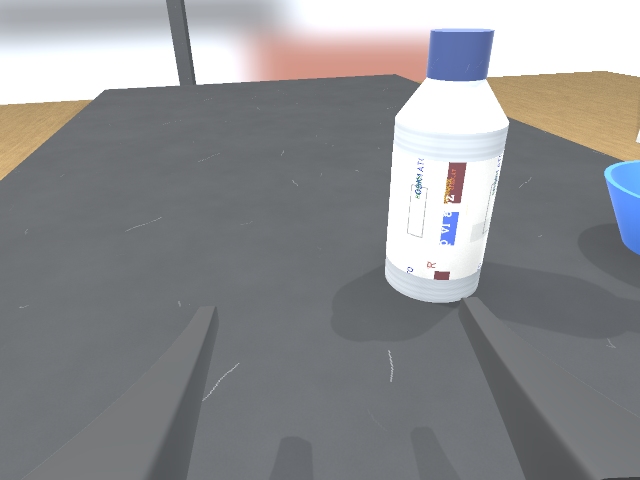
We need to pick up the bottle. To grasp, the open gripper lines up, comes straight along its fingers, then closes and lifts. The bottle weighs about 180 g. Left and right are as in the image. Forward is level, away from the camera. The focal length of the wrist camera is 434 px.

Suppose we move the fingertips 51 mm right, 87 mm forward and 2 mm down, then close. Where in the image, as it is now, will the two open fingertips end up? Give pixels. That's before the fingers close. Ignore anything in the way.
[346, 213] and [508, 209]

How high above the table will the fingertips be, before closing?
45 mm

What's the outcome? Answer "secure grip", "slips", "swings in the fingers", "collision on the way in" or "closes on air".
secure grip

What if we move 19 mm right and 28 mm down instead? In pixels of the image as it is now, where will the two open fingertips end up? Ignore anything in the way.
[275, 369] and [497, 361]

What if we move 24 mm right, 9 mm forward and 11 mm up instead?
[285, 274] and [522, 266]
